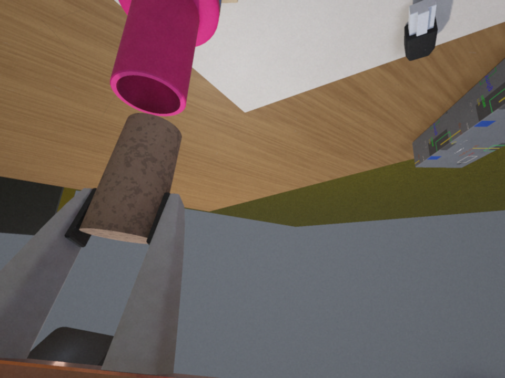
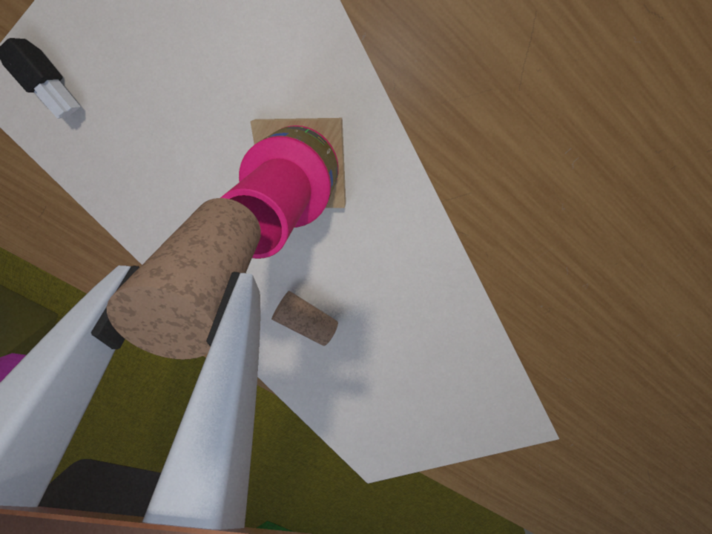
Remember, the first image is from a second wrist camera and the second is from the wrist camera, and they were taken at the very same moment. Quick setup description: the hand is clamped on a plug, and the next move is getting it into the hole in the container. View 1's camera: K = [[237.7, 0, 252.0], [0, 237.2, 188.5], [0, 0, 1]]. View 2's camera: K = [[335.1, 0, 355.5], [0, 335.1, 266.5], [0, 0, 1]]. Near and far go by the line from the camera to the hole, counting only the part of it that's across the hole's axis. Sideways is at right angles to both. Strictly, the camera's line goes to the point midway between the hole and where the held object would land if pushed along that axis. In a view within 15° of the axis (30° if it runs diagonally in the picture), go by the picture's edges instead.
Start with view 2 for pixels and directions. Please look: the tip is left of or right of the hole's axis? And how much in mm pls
left, 4.8 mm

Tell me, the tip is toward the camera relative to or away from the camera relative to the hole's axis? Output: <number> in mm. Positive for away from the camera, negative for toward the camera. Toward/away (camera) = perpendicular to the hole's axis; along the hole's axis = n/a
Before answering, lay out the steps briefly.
View 2: tip at (228,227), hole at (250,226)
View 1: tip at (155,130), hole at (149,96)
Let g be the gap along the axis, d the offset away from view 2's camera, and s the offset to the right in view 2
s ≈ -4.8 mm
In view 2 it looks 4.5 mm out along the axis: 0.54 g + 0.84 d + 0.03 s = 4.5
In view 1 it looks 11.5 mm out along the axis: 0.85 g - 0.52 d - 0.12 s = 11.5
Solving: g = 11.7 mm, d = -2.0 mm
Answer: -2.0

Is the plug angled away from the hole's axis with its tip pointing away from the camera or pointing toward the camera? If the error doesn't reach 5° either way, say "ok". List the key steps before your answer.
If it were straight, the plug would be seen about 35° from end-on
It's seen about 38° from end-on
Its back end leans 38 - 35 = 3° away from the camera, so its tip points toward the camera
Answer: ok

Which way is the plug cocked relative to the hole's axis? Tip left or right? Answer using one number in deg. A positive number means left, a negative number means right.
6

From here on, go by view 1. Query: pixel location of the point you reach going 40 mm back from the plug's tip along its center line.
(123,231)

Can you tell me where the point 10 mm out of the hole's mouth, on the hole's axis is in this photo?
(144,119)

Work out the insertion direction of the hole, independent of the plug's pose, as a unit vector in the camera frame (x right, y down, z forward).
[0.07, -0.96, 0.27]

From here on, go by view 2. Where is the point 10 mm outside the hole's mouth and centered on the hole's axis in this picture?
(239,238)

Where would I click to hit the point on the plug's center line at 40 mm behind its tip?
(167,320)

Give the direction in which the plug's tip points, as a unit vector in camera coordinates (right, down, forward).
[0.04, -0.61, 0.79]

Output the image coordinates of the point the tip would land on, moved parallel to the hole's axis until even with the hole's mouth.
(242,213)

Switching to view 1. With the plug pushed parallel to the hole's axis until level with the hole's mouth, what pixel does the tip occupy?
(160,104)
